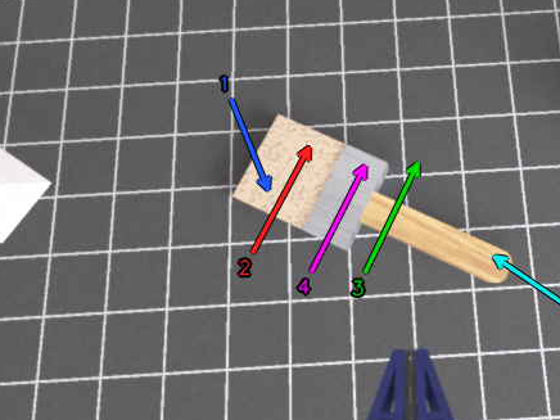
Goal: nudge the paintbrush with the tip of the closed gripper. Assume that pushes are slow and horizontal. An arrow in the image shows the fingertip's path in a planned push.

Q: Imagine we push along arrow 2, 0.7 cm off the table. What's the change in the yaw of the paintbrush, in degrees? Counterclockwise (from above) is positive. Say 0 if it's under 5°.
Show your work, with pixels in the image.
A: The push goes from (253, 252) to (308, 148).
In the image, it goes mostly up.
The center of mass is at (354, 201).
The push's line passes left of the center of mass.
Pushing up, left of the center of mass, turns it clockwise.
Answer: -29
